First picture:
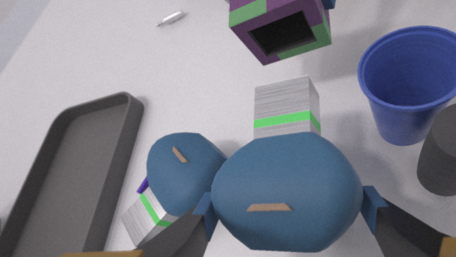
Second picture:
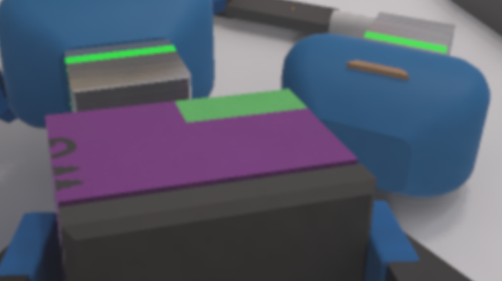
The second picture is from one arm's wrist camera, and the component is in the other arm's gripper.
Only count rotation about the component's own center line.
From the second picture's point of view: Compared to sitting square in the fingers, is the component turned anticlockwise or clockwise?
clockwise
